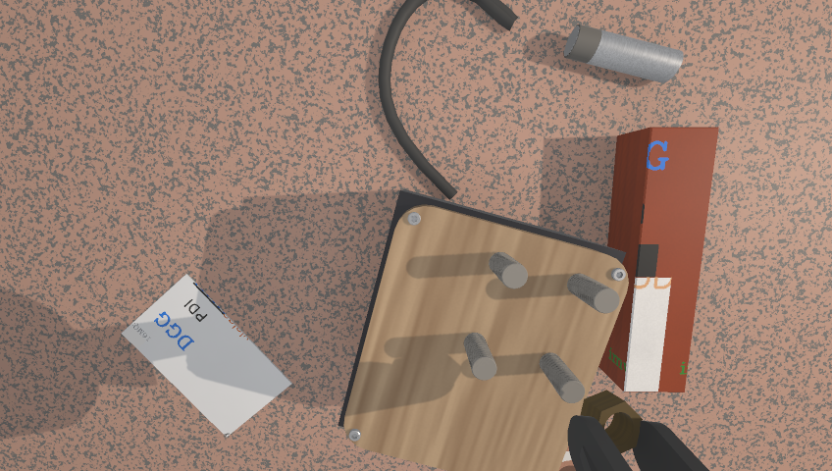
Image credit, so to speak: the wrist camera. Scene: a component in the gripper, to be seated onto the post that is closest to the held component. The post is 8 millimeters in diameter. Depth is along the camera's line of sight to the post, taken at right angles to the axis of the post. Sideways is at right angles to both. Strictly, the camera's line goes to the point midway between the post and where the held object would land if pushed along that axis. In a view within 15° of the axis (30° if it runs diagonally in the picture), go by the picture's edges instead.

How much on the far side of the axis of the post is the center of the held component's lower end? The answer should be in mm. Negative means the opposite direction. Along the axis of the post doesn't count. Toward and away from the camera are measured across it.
2.5

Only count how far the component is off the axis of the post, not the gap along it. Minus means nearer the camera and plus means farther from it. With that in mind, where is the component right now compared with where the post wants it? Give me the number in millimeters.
+2.5 mm
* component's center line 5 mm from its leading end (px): x=613, y=425
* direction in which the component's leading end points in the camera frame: [-0.18, -0.01, 0.98]
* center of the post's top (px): x=572, y=392
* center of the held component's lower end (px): x=599, y=415

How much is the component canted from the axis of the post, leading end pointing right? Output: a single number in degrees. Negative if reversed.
-14
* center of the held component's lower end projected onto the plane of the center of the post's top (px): x=583, y=394
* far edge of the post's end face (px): x=579, y=401
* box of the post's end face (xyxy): [560, 381, 585, 403]
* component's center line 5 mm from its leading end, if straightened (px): x=609, y=427
